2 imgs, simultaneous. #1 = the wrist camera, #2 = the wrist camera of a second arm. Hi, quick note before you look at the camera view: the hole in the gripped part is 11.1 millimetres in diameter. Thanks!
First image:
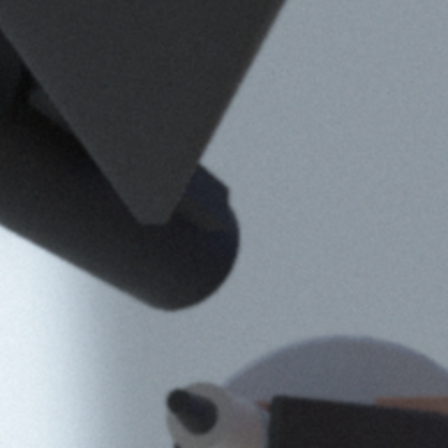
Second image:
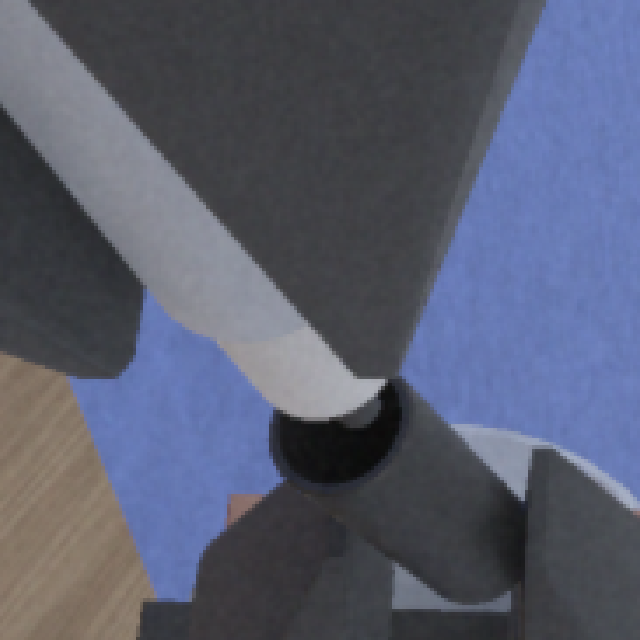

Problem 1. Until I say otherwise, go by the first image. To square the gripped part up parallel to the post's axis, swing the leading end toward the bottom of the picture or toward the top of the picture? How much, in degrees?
down, 1°

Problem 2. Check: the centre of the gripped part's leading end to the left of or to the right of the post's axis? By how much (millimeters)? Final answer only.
right, 8.3 mm

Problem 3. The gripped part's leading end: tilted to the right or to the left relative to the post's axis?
right

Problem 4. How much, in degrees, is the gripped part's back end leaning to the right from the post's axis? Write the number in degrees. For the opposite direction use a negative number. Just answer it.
-10

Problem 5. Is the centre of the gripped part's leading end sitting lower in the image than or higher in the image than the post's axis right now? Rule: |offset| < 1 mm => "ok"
higher

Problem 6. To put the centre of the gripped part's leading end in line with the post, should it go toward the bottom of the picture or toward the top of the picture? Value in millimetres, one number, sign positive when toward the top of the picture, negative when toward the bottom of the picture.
-9.1
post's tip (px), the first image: (177, 400)
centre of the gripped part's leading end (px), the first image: (181, 248)
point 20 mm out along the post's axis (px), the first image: (122, 362)
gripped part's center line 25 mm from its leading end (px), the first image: (40, 153)
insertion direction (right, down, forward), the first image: [0.12, 0.40, 0.91]
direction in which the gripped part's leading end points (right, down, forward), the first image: [0.29, 0.38, 0.88]
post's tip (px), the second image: (357, 406)
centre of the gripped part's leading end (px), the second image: (339, 423)
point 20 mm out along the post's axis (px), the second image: (409, 494)
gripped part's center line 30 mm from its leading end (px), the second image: (453, 523)
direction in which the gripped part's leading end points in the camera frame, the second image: [-0.17, -0.42, -0.89]
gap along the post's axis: 29.2 mm
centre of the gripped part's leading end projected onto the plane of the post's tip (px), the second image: (249, 283)
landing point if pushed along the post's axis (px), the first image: (248, 325)

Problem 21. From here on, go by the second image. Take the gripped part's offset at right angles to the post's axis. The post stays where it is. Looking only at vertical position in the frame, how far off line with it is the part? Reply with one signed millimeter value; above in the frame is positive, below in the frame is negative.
+9.1 mm

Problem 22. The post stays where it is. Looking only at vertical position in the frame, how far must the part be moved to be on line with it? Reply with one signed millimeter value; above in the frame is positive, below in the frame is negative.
-9.1 mm
